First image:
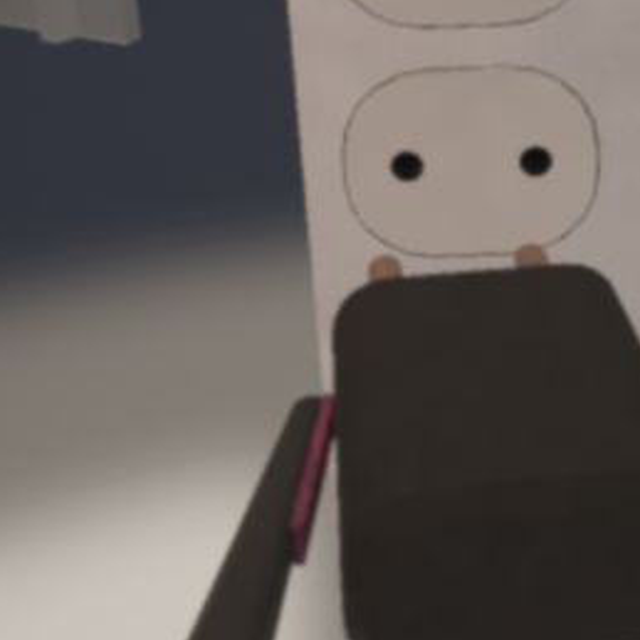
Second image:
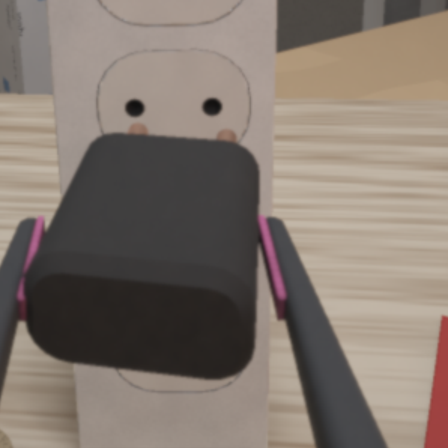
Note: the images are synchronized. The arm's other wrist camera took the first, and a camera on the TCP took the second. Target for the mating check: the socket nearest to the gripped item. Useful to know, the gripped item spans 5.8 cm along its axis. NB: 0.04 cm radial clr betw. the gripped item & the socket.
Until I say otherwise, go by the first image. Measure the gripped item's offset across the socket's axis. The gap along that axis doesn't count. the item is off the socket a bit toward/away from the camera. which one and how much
away, 4.4 mm
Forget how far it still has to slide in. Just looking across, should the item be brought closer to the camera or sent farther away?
closer
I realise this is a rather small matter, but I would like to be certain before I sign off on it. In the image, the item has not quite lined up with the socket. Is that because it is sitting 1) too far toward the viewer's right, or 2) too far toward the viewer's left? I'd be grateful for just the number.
2
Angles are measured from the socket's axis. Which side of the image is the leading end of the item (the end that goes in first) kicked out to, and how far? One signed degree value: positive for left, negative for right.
8°
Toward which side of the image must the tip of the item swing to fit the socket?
Right
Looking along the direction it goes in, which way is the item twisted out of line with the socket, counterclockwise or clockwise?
It's twisted 2° clockwise out of line.
